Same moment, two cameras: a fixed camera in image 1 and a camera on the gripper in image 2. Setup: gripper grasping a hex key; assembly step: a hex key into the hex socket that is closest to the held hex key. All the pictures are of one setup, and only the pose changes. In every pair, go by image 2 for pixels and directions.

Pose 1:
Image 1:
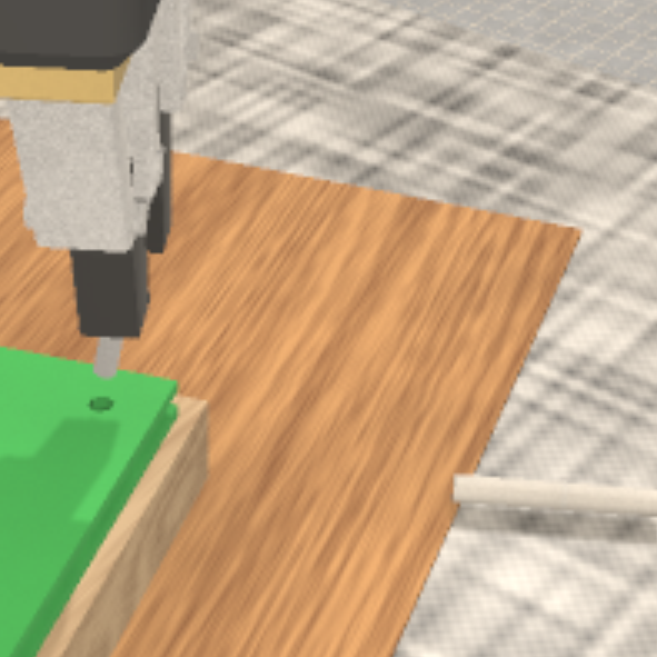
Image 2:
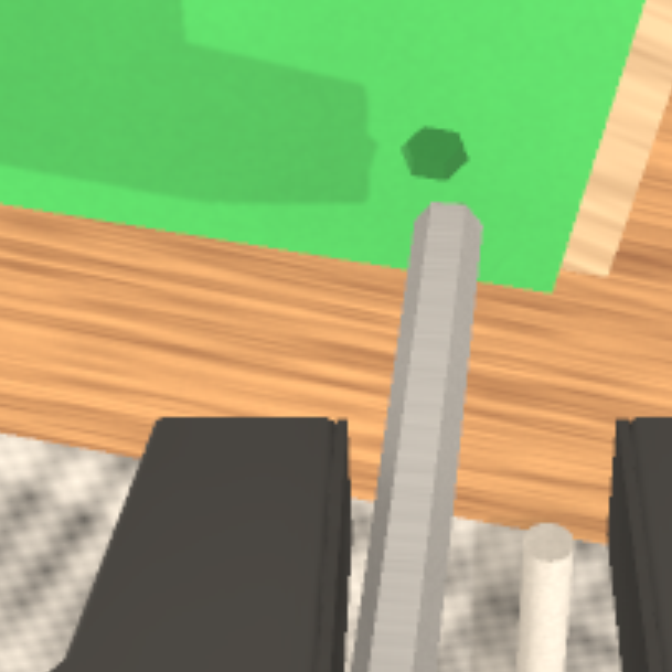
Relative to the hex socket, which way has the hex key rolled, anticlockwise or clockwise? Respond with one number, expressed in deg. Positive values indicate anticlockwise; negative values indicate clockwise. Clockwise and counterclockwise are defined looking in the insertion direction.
12

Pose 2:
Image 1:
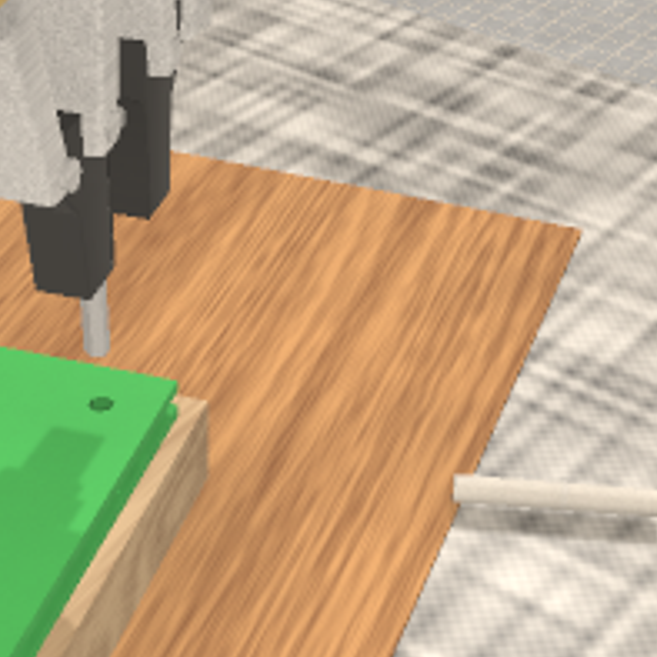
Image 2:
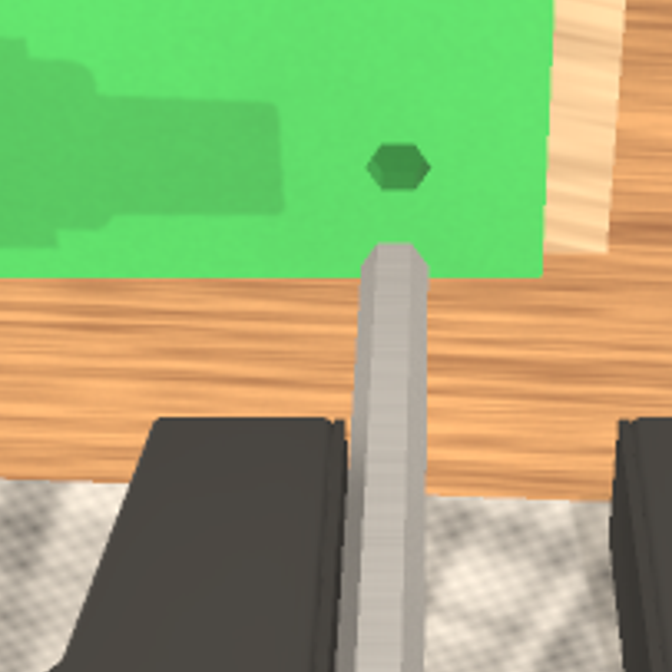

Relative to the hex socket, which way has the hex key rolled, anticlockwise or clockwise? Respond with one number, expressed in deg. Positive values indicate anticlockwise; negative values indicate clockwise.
0

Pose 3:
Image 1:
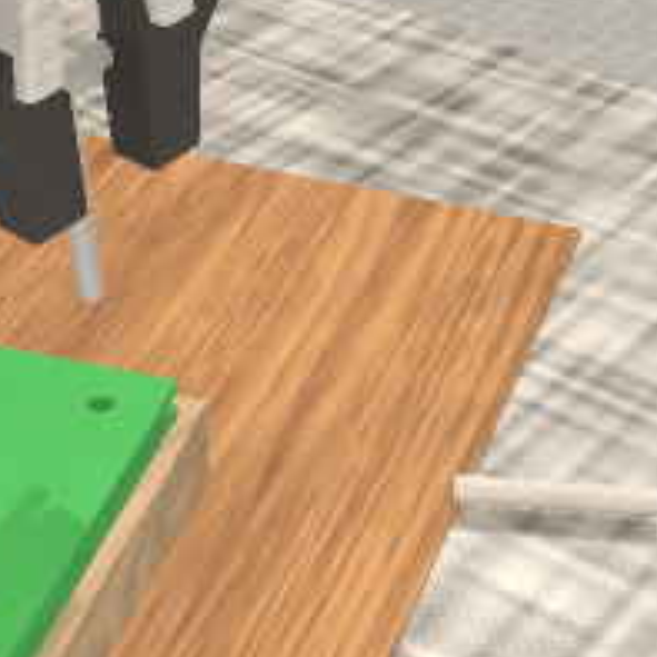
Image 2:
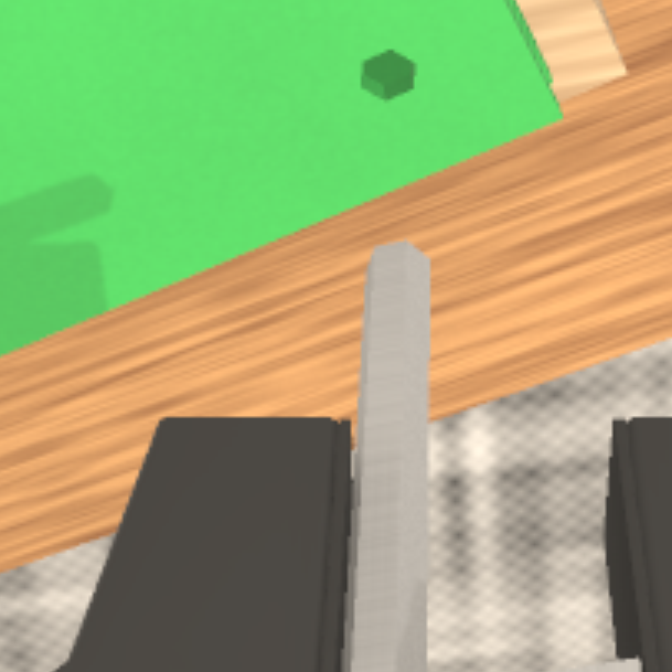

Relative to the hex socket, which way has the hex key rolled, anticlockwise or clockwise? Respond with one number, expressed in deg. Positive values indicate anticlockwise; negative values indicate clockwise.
-10

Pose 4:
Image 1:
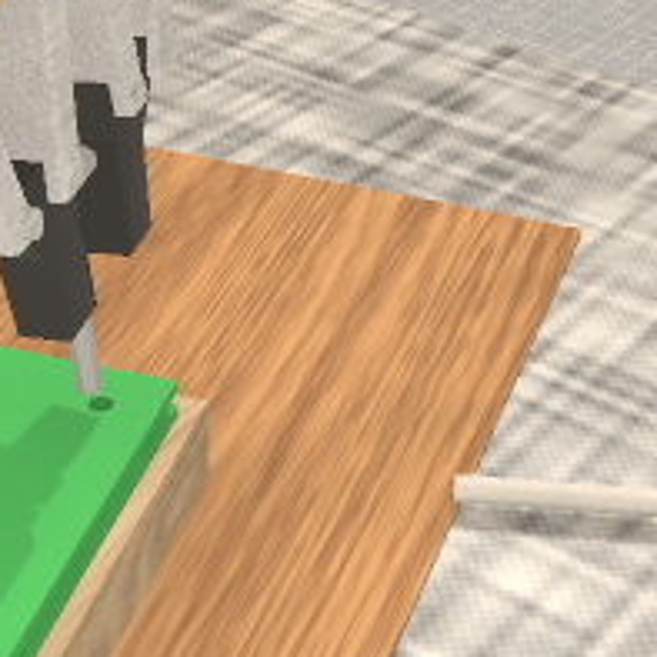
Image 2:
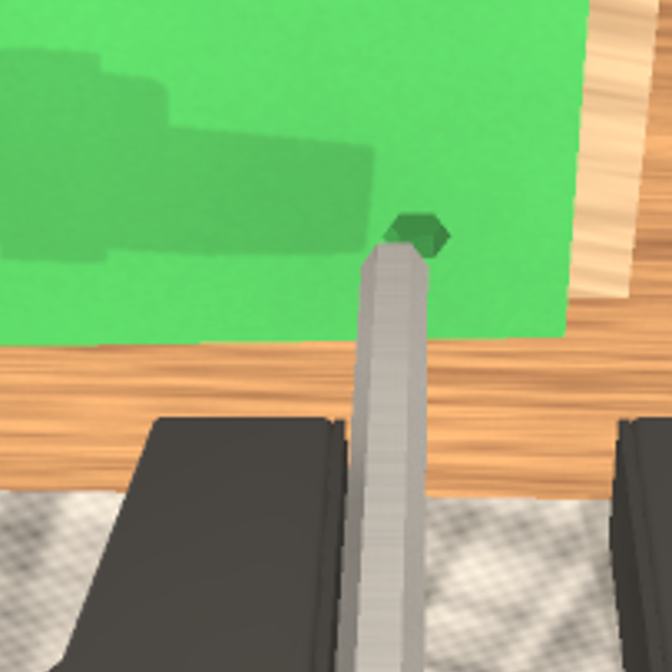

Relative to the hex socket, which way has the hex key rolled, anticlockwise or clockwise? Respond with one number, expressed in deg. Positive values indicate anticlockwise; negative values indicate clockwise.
0
